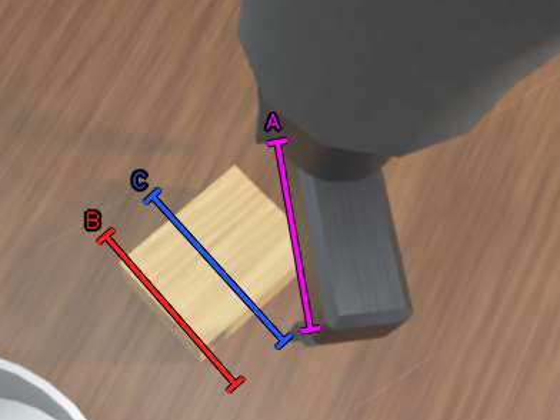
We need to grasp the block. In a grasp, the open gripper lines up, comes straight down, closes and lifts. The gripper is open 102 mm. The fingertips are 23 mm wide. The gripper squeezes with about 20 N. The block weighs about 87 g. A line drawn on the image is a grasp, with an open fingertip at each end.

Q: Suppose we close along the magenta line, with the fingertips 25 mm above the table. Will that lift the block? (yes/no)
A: no
